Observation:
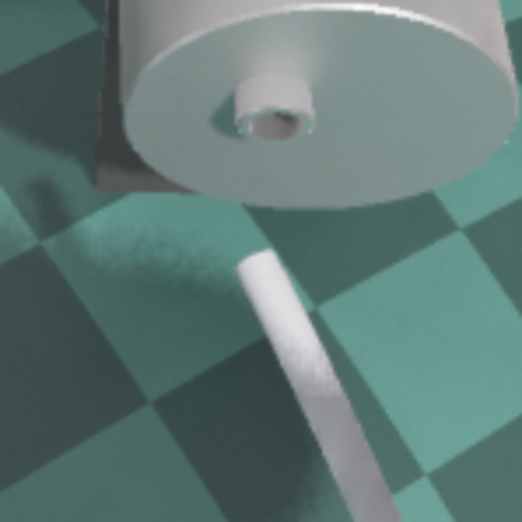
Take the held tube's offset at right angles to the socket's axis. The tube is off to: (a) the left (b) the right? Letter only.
a
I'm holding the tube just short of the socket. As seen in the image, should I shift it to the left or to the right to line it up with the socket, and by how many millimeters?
To the right, 4.4 mm
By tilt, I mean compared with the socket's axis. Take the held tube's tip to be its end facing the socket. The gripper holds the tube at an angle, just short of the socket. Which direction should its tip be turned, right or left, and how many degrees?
Right, 23 degrees
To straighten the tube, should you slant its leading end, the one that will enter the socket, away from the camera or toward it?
away
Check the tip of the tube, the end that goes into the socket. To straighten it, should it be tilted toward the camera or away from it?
Away from it
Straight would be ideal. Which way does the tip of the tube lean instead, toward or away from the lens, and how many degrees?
Toward the lens, 6°
